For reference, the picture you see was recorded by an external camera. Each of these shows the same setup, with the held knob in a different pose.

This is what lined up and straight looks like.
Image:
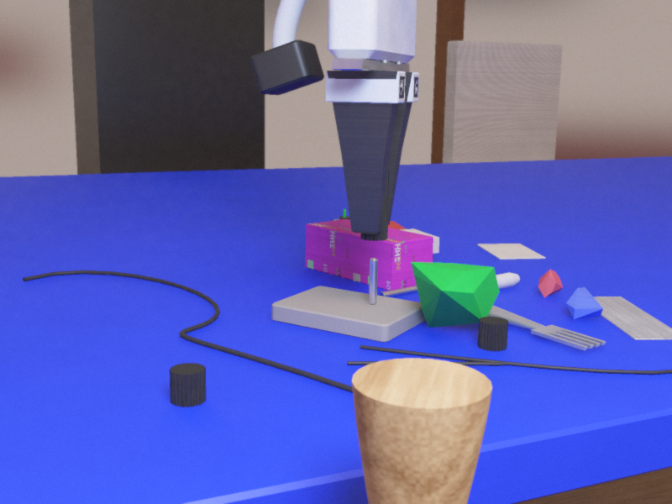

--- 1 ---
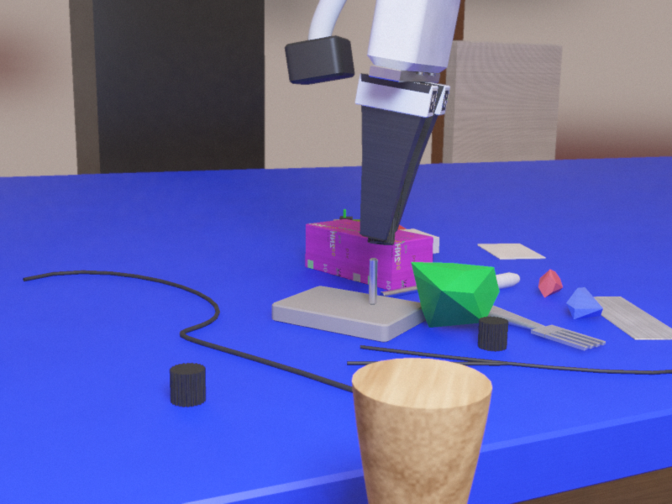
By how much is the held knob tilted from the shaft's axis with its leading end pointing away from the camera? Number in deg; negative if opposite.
-18

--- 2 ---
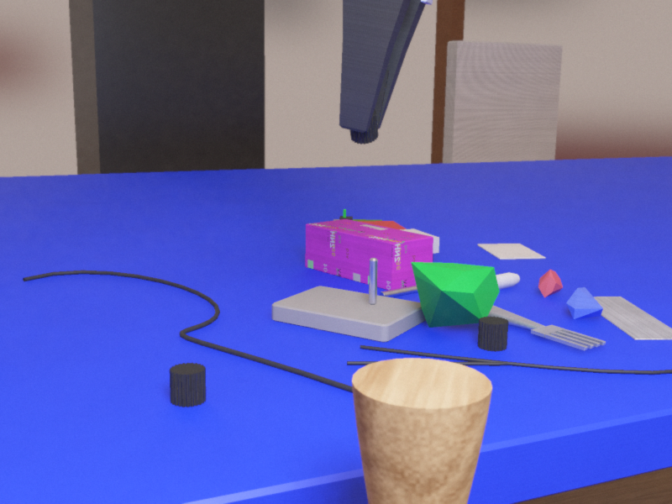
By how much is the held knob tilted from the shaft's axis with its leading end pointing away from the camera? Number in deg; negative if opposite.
28

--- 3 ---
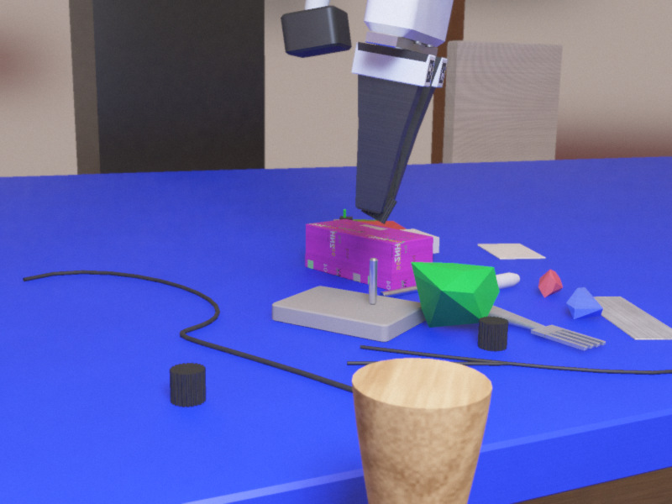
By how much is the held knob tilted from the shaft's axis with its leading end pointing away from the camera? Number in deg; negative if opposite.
-8

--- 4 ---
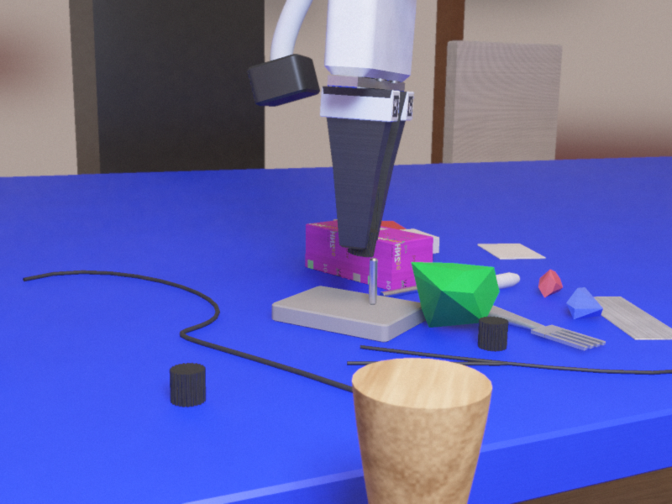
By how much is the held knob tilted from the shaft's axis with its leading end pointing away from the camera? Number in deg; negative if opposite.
1

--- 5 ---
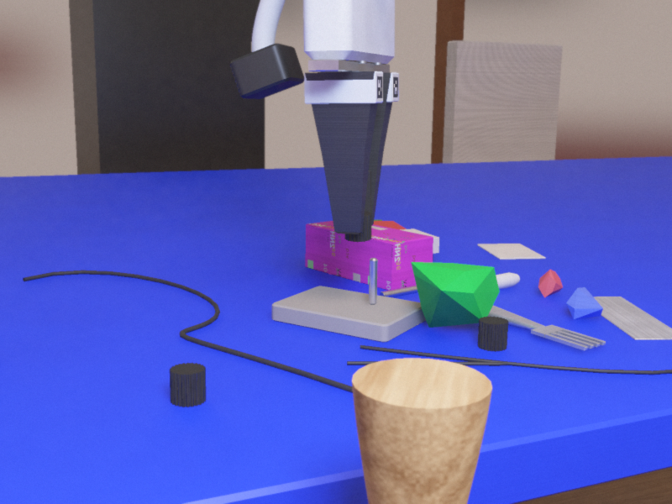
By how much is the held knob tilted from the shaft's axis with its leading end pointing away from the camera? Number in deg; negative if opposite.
5

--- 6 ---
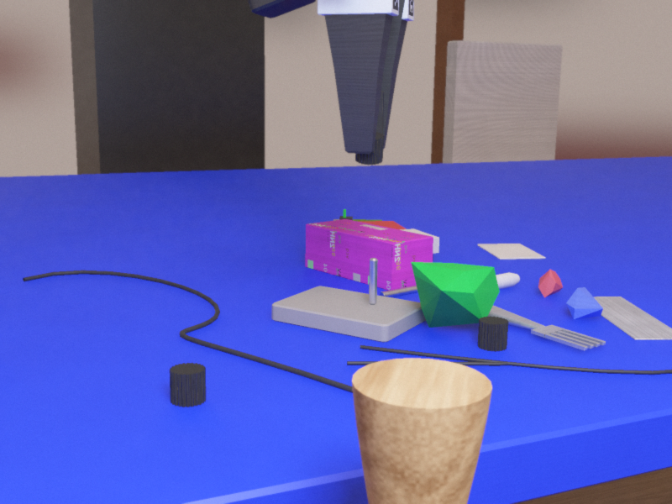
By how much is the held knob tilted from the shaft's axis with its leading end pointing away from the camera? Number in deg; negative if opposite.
14

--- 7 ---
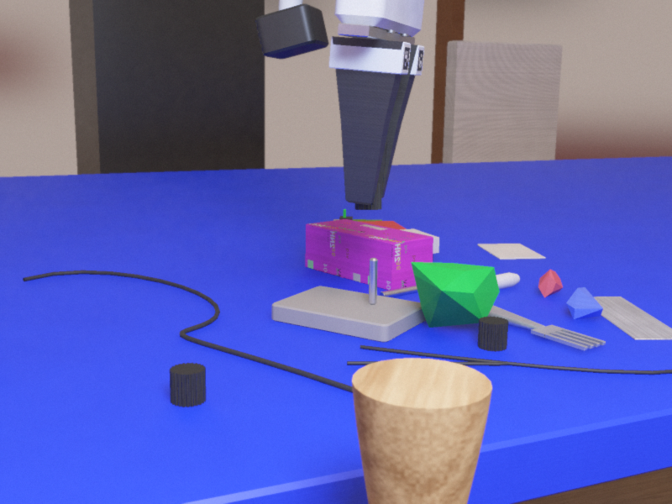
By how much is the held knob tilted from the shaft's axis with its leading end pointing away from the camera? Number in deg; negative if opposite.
-6
